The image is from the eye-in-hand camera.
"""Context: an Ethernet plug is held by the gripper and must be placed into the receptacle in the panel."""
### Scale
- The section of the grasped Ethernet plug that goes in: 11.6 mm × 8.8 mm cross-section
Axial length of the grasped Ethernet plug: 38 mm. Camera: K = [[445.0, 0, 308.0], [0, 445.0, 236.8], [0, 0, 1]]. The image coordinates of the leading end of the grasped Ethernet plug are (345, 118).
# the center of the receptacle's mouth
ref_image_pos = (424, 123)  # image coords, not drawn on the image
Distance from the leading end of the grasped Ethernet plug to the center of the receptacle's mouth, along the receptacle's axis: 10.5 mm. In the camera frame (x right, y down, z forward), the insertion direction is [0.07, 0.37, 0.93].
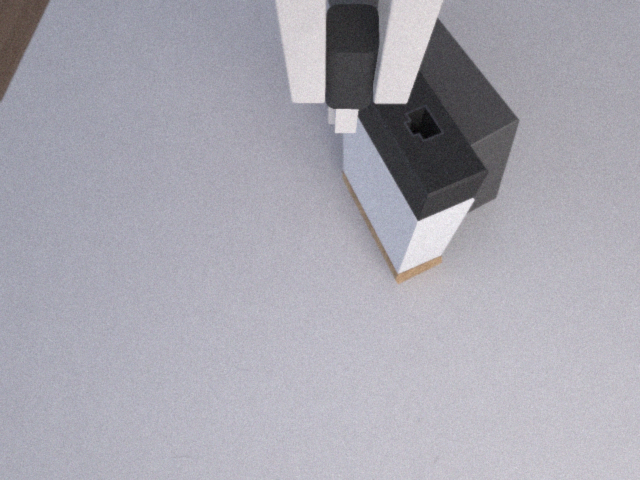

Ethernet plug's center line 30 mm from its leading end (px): (350, 50)
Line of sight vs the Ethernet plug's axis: 34.9°
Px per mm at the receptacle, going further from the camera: 2.4
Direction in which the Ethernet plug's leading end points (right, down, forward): [0.03, 0.34, 0.94]
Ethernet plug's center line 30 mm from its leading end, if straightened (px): (345, 48)
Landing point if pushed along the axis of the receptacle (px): (345, 136)

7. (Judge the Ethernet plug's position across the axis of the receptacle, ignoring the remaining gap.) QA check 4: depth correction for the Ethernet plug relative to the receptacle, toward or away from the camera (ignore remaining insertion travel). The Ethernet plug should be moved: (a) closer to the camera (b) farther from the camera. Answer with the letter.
b

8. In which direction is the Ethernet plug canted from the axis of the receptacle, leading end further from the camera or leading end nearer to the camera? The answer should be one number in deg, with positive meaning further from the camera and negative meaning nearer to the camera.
1.5

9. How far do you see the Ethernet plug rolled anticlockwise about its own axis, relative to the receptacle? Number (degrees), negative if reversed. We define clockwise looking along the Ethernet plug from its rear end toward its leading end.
-24.7

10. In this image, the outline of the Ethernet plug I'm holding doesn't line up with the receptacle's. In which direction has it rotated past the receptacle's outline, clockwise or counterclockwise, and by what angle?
Clockwise, 24.7°.

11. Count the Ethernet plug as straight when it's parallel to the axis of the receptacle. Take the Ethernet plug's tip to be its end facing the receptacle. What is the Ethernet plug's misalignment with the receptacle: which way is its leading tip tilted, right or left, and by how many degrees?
Left, 2.8 degrees

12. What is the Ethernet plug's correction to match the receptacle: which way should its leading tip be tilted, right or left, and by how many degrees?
Right, 2.8 degrees

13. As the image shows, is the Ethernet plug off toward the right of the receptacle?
No
